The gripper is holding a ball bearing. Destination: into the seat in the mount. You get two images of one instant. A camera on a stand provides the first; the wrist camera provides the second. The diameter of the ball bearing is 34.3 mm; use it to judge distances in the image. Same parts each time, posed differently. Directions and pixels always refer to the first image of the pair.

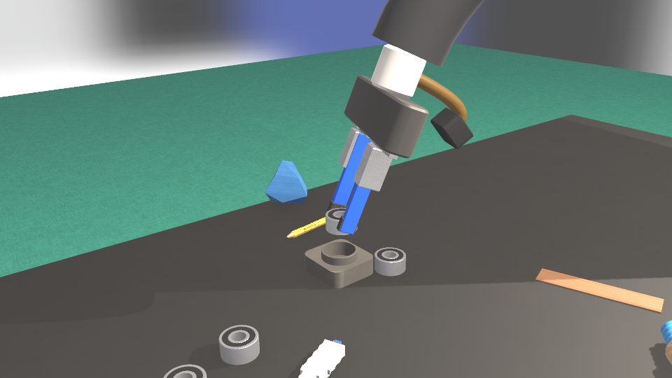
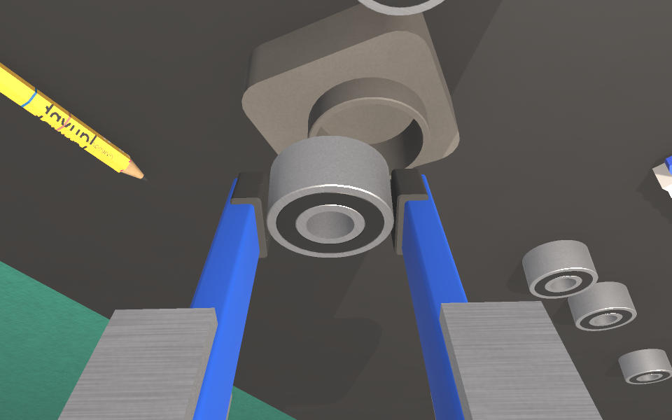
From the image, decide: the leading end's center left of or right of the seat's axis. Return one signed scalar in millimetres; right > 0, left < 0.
3
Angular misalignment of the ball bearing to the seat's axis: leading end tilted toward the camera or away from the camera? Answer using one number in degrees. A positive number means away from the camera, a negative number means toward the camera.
0
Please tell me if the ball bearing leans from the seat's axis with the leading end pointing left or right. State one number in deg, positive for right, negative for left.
0
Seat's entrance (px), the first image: [339, 249]

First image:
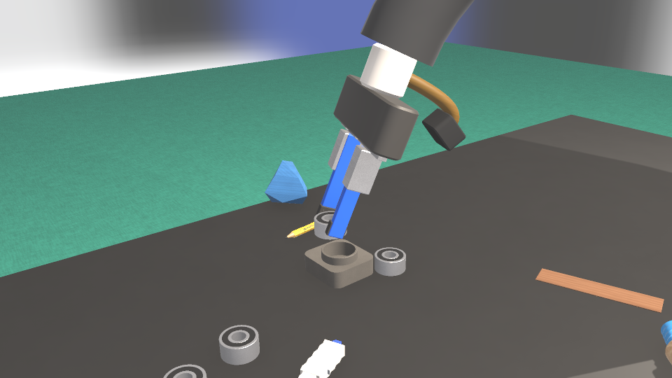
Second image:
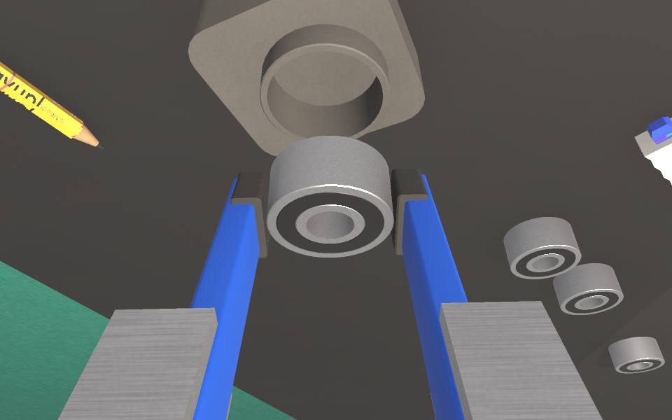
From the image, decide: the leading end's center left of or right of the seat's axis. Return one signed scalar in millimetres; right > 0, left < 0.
-9
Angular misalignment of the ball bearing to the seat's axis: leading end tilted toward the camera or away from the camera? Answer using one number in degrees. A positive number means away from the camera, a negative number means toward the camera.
0
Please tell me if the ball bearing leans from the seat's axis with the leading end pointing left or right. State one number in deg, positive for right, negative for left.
0
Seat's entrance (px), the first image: [339, 249]
